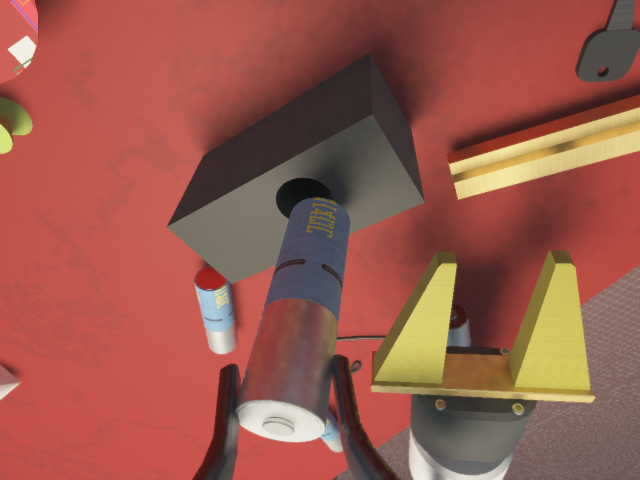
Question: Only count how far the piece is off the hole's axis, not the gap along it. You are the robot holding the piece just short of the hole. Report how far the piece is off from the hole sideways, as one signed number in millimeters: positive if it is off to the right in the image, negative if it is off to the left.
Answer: +6 mm
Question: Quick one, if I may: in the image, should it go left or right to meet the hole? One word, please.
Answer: left
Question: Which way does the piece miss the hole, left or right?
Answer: right
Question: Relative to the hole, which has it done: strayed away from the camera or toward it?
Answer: toward
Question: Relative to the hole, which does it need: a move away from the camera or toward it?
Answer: away
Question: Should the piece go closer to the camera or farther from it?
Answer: Farther
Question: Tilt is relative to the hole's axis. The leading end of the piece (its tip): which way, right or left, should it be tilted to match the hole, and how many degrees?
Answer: Left, 4°
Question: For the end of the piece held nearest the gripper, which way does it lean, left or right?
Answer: left
